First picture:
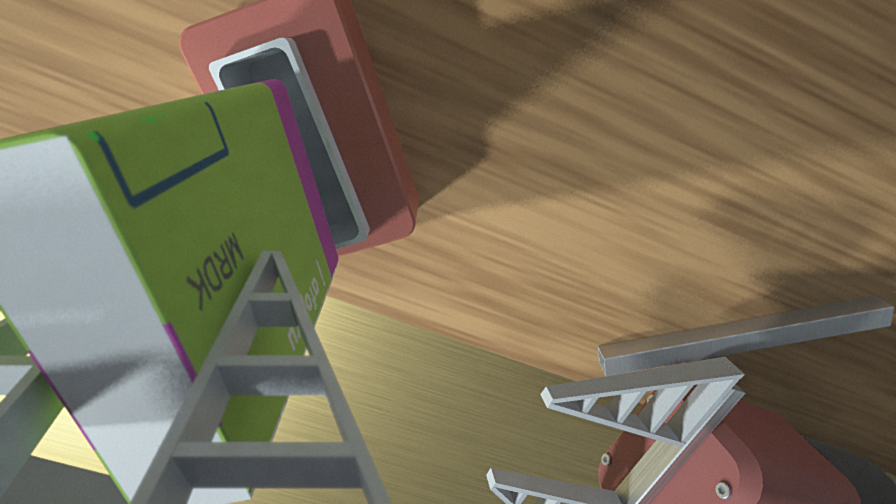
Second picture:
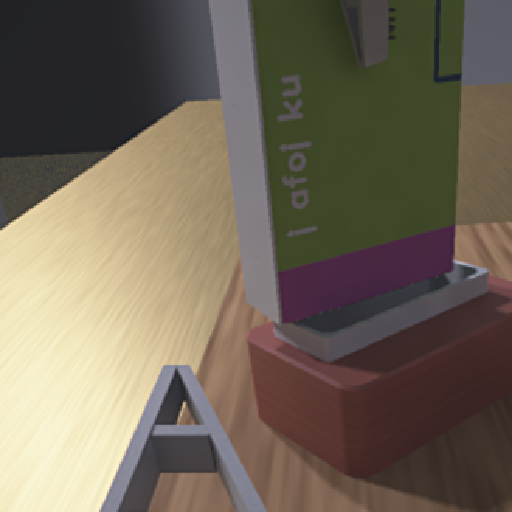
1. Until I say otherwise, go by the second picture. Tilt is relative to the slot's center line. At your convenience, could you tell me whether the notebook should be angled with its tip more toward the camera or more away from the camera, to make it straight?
Toward
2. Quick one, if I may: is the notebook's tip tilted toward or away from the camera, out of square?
Away
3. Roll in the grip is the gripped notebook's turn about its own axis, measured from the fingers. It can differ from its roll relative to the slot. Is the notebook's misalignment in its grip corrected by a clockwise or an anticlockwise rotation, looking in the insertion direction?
Clockwise
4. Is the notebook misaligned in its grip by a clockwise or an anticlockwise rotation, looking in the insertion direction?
Anticlockwise
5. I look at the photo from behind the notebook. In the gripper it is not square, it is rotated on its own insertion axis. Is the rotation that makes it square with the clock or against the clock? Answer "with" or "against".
with
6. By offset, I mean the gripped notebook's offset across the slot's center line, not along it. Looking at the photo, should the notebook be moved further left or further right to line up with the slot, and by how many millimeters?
Further right, 9 mm
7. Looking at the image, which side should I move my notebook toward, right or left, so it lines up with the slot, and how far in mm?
Right, 9 mm
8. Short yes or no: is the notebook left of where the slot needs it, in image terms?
Yes
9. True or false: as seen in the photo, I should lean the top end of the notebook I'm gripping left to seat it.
True
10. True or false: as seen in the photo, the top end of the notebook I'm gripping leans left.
False
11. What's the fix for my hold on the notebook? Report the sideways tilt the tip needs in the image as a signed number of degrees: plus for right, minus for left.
1.7°
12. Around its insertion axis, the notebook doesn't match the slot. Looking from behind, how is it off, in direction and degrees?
Clockwise by 6.4°
